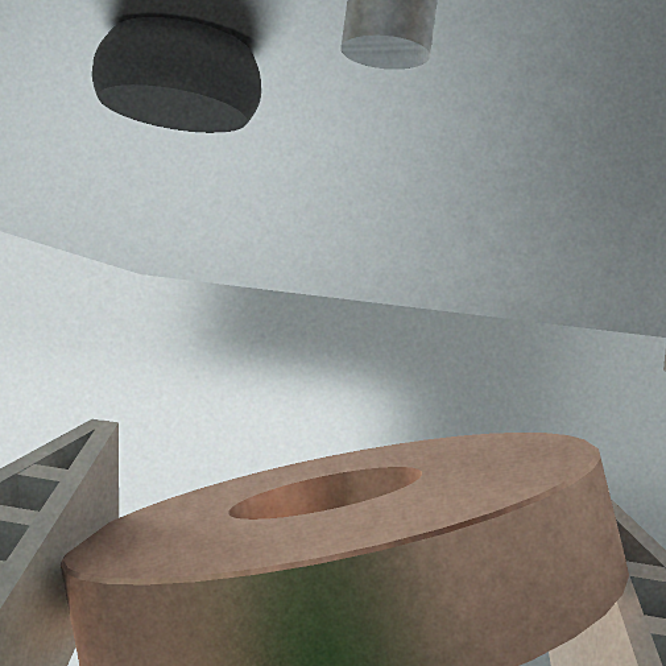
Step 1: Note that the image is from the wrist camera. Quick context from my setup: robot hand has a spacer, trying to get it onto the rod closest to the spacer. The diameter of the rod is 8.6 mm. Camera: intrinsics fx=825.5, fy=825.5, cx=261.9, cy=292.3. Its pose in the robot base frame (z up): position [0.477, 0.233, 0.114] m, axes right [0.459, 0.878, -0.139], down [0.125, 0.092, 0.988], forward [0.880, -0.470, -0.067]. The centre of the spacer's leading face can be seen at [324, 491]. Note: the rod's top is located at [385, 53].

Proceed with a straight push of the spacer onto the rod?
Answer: No. Swing the spacer's tail end 20 deg to the left, pivoting on its leading end. Then guide it straight on.
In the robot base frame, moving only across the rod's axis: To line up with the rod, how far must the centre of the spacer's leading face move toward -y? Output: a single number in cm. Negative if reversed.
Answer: 0.04
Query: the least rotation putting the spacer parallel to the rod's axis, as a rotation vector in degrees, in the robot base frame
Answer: [18, -9, 0]
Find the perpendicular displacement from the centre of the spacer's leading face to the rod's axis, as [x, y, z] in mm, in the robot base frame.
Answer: [1.5, -0.4, 0.0]
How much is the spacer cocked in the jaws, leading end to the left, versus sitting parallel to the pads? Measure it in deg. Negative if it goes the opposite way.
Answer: 20
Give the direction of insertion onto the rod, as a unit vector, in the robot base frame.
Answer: [0.00, 0.00, -1.00]
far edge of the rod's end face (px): [382, 68]
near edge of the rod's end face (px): [387, 35]
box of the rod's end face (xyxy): [340, 35, 429, 69]
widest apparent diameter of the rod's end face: 89 px
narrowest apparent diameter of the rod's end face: 33 px
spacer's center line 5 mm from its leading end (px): [336, 545]
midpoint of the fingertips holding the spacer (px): [333, 523]
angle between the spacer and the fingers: 64 deg
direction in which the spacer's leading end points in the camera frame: [-0.21, -0.97, 0.08]
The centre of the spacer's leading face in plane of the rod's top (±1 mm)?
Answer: no
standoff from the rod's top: 4.20 cm
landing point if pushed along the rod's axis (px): [383, 47]
